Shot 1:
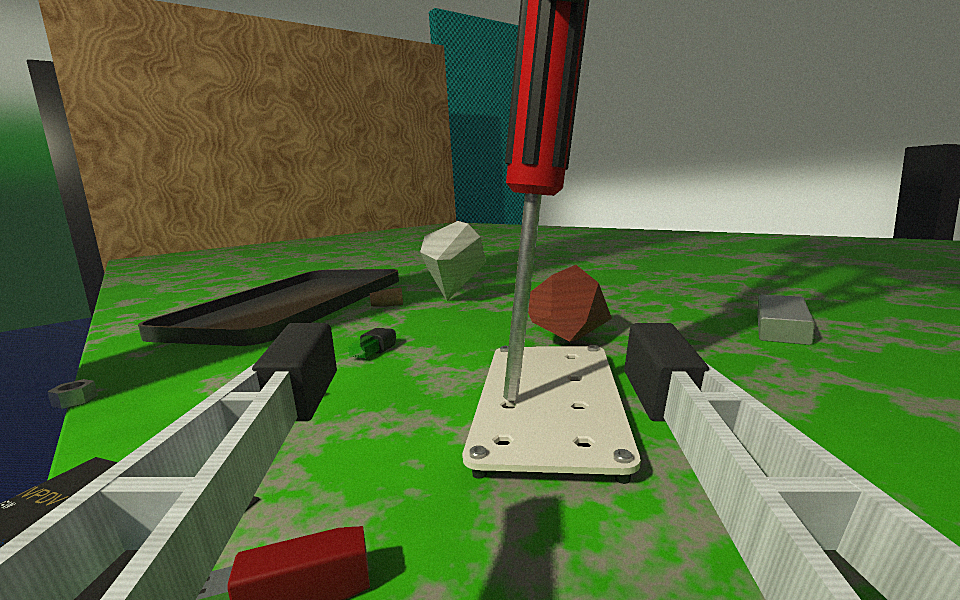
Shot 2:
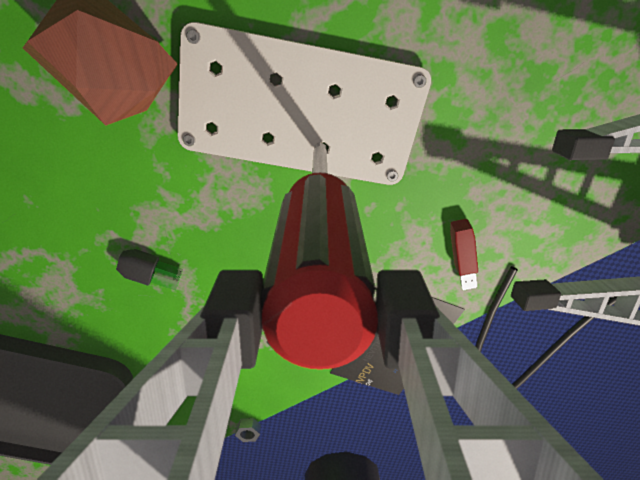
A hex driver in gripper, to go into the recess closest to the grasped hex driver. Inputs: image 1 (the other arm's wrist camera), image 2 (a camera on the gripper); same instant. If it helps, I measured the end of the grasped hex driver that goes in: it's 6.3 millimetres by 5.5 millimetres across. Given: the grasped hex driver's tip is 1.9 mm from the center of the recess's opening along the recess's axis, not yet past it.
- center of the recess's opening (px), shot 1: [509, 404]
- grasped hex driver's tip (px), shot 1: [510, 398]
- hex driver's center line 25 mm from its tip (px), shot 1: [516, 341]
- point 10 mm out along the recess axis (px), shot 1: [508, 381]
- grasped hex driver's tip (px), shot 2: [319, 148]
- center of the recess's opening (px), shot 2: [323, 148]
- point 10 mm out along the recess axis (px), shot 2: [323, 156]
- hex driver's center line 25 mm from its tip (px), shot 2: [319, 160]
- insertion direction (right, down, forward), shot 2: [0.00, -0.52, 0.85]
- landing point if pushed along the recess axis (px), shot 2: [319, 146]
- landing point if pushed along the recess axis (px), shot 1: [510, 402]

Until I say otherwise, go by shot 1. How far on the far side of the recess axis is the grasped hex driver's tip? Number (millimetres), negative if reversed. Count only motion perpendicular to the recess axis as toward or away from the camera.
2

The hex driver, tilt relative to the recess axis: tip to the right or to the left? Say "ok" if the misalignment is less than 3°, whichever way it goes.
left

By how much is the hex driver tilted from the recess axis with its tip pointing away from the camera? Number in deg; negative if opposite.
-1

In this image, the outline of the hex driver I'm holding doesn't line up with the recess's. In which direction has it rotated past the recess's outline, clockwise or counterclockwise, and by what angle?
Counterclockwise, 11°.

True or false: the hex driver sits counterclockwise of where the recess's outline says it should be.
True.

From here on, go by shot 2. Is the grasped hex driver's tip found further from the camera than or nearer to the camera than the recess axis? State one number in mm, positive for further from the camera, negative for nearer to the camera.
-1
